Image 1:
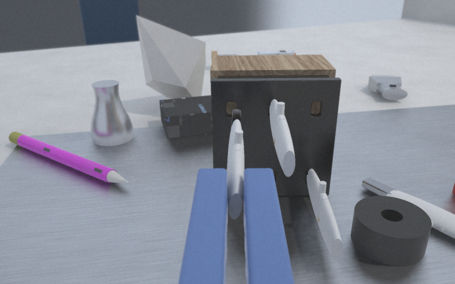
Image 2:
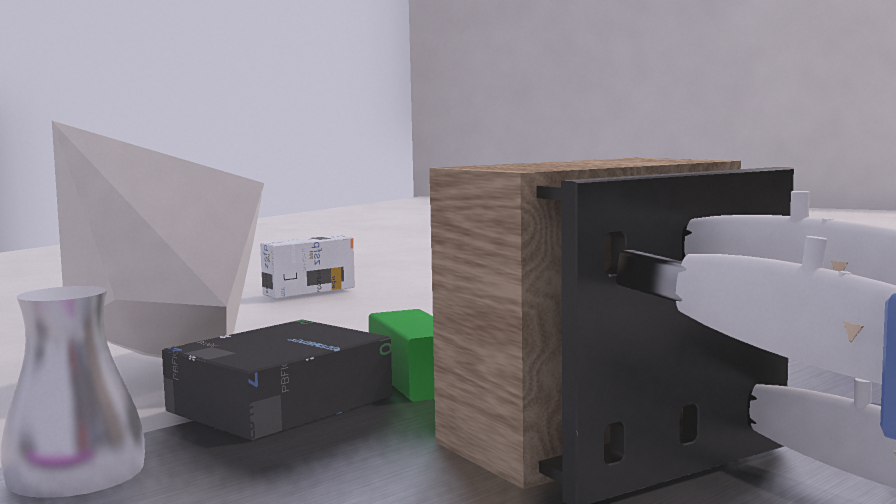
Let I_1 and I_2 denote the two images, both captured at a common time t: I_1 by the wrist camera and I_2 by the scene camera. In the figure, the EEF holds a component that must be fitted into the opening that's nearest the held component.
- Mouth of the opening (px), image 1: (231, 109)
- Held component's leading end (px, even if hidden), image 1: (236, 115)
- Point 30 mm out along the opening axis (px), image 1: (231, 129)
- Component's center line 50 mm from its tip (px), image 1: (235, 158)
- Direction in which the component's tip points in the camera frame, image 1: [0.02, -0.46, 0.89]
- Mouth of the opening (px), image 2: (615, 253)
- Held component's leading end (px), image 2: (625, 267)
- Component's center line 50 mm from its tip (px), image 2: (806, 314)
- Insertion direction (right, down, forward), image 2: [-0.52, -0.10, 0.85]
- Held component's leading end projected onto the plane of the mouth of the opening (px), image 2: (624, 267)
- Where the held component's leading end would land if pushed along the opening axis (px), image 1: (236, 115)
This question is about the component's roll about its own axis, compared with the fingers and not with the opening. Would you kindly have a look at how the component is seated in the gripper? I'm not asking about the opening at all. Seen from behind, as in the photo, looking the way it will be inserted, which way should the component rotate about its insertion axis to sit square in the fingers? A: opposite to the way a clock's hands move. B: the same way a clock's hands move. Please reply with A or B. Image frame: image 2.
A
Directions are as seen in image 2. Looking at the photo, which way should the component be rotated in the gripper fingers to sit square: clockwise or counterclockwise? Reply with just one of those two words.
counterclockwise
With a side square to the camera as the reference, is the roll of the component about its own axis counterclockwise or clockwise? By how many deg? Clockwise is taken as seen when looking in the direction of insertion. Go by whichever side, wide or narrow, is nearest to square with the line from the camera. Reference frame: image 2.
Counterclockwise, 10 degrees
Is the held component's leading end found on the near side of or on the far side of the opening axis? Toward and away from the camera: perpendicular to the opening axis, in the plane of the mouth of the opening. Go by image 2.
Far side
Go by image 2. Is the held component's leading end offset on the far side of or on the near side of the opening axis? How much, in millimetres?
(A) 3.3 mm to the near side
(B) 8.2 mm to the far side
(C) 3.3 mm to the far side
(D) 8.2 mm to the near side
C
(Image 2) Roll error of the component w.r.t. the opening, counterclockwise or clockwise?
Clockwise
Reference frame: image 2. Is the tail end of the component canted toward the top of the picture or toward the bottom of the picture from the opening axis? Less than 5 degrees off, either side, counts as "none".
none
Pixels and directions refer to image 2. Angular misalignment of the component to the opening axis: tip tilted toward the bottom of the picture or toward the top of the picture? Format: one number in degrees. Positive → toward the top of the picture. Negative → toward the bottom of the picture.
3
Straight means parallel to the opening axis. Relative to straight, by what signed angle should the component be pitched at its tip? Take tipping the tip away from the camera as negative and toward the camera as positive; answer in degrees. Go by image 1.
-3°
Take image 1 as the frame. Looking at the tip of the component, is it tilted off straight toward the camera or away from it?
Toward
